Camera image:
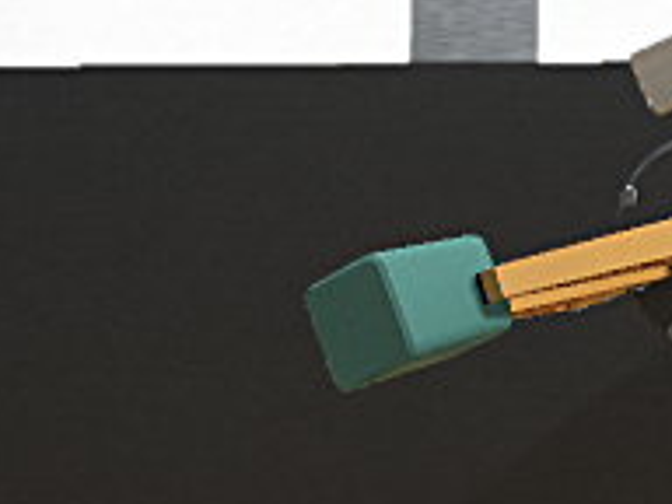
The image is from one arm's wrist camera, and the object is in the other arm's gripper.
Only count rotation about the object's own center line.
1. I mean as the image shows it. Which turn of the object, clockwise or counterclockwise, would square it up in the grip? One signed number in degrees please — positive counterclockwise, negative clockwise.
-5
